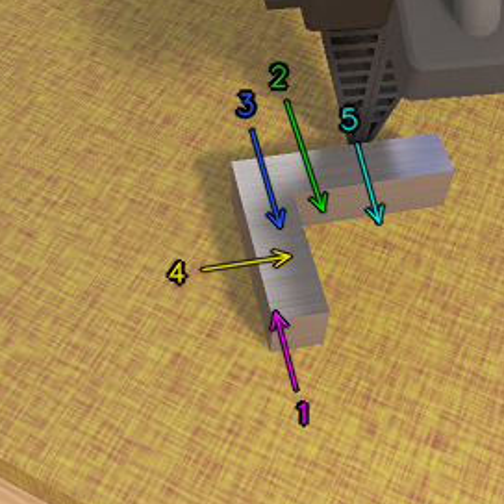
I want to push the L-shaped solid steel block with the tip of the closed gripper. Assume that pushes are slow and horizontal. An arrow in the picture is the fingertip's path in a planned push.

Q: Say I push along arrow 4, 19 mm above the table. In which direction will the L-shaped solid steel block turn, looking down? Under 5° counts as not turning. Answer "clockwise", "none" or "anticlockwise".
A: anticlockwise
